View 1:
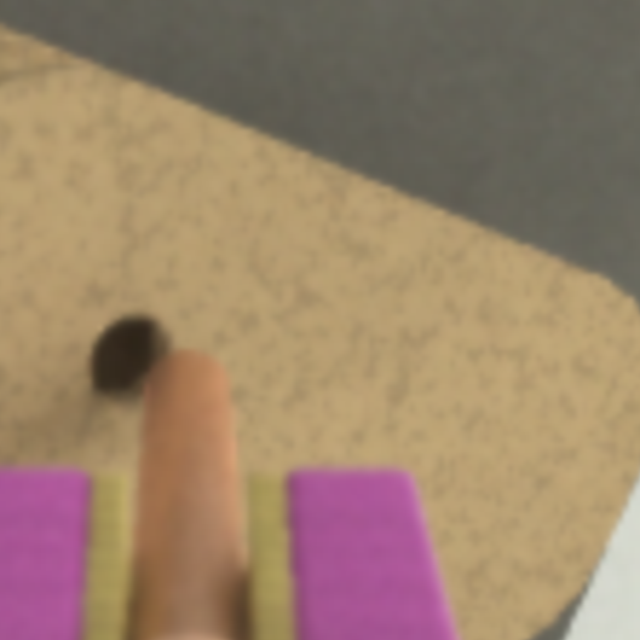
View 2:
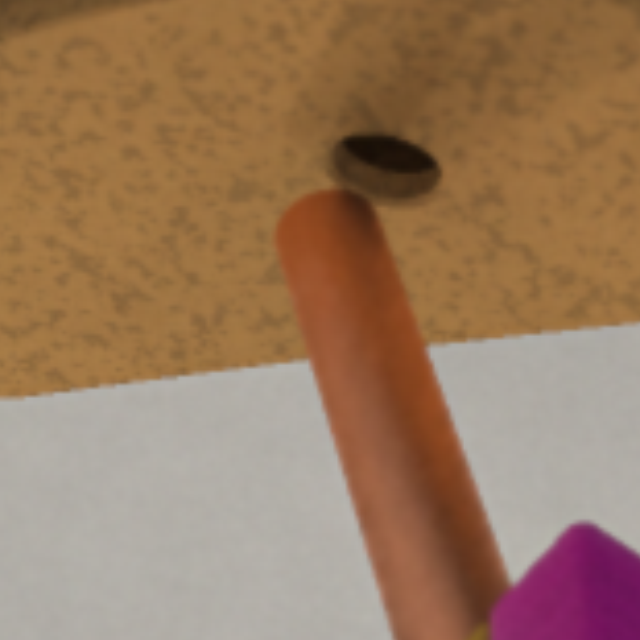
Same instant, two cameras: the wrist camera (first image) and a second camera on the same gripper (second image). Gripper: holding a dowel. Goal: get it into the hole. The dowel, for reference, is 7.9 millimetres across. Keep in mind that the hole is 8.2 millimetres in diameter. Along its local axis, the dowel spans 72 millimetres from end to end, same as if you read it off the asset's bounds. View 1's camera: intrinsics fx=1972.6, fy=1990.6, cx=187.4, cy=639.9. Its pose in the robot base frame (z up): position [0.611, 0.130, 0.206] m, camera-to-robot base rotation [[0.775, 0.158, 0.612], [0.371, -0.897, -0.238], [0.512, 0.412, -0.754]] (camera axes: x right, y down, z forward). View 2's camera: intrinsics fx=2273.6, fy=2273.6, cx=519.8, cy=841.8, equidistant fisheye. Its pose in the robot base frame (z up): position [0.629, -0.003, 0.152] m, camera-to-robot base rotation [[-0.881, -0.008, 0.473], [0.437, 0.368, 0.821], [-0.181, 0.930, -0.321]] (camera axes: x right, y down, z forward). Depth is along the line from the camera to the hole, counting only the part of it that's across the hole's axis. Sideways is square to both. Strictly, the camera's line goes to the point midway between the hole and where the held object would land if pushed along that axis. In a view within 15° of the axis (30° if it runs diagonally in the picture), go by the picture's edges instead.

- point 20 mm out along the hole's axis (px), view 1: (247, 434)
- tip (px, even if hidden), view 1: (187, 389)
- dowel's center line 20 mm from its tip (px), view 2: (380, 394)
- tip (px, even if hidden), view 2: (325, 225)
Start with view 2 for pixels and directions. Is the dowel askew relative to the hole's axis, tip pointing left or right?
left
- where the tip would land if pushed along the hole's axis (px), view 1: (163, 374)
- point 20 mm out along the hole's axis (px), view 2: (324, 401)
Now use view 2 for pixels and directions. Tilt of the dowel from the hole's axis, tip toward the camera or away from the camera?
away
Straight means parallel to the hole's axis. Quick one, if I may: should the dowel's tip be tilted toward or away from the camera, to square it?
Toward
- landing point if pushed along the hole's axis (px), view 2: (338, 177)
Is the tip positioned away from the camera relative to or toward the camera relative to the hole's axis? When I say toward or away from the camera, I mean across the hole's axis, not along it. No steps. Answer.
away
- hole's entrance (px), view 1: (131, 361)
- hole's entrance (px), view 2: (384, 171)
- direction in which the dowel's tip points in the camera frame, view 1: [0.00, -0.37, 0.93]
